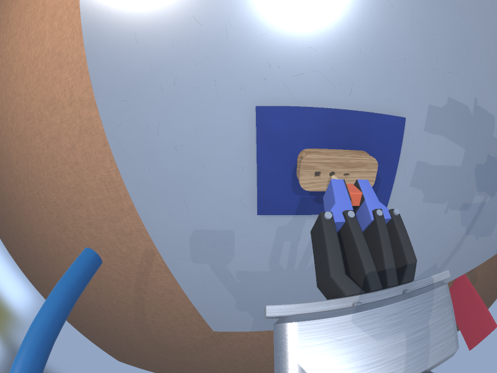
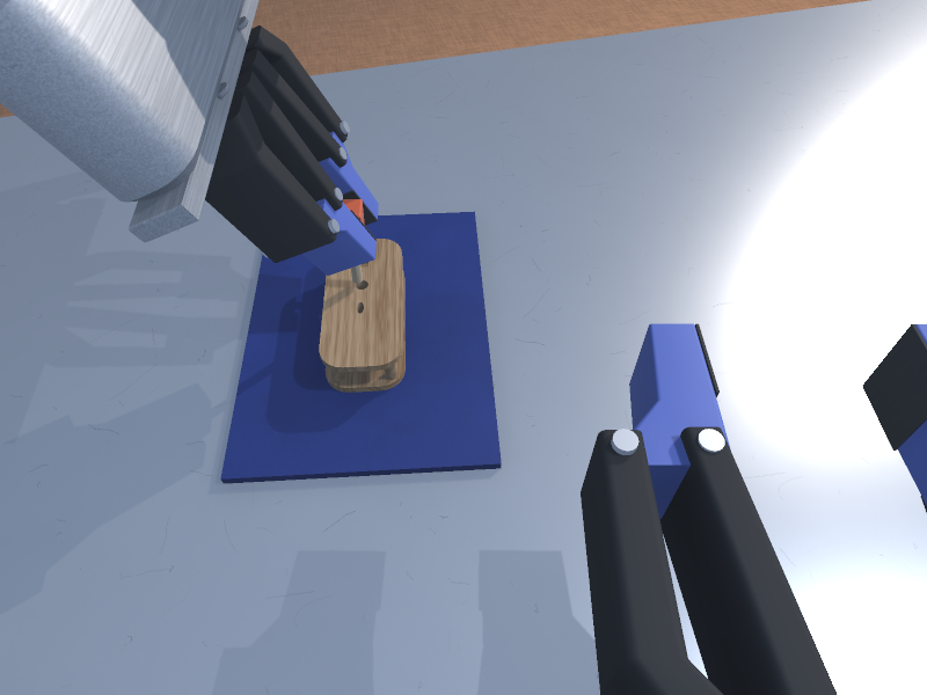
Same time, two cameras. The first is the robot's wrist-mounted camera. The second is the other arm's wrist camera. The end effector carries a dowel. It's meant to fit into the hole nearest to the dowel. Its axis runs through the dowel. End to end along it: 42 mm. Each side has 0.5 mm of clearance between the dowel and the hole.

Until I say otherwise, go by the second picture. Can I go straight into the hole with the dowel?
No. Tilt the dowel's back end 2° to the left and 4° away from the viewer, pivoting on its tip. Move the dowel 1.3 mm to the right. Then slide it straight in.
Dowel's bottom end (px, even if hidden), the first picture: (333, 177)
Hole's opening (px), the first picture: (332, 174)
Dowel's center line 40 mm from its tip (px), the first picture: (353, 198)
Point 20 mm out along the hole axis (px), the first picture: (339, 184)
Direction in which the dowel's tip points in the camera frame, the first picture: [0.00, -0.39, 0.92]
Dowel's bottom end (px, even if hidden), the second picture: (357, 280)
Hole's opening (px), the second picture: (361, 284)
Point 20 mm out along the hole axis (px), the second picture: (355, 251)
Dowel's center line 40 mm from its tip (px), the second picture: (348, 212)
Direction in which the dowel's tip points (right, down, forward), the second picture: [-0.05, 0.56, 0.83]
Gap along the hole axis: 2.9 mm
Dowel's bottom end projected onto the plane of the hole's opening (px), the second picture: (358, 284)
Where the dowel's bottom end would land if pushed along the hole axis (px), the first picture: (332, 176)
